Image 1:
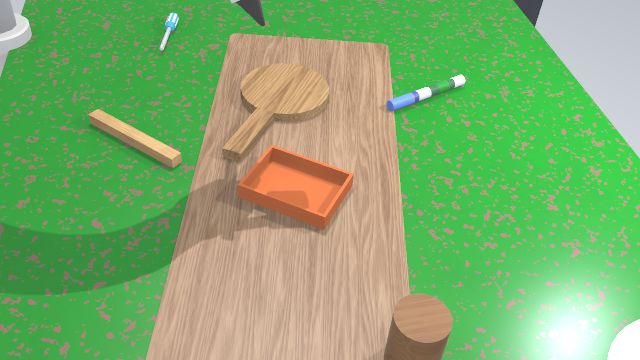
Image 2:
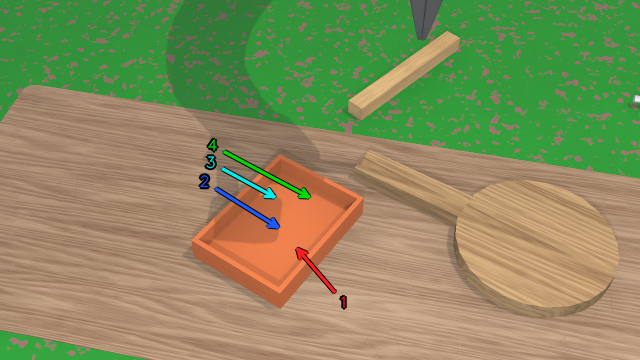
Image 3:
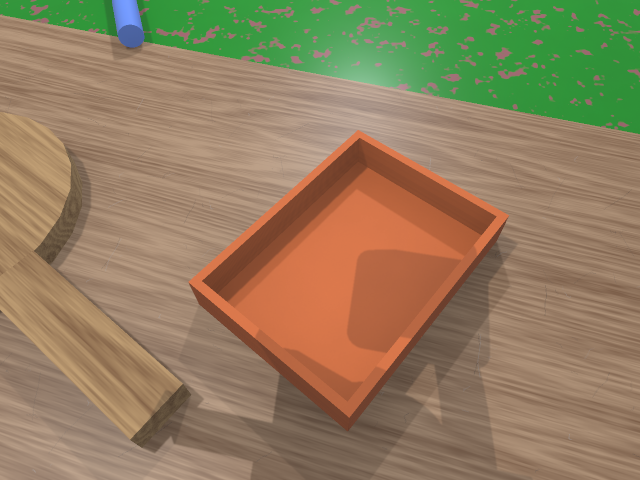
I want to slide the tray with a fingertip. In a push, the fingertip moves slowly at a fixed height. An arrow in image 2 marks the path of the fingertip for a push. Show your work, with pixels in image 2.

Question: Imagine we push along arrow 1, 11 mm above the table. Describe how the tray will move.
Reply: Center of mass: (280, 229)
Path: (334, 291) to (298, 249)
Looking along the push, its line passes 1 mm left of the center of mass.
That leaves almost no lever to turn it.
Answer: It slides along with almost no turn.
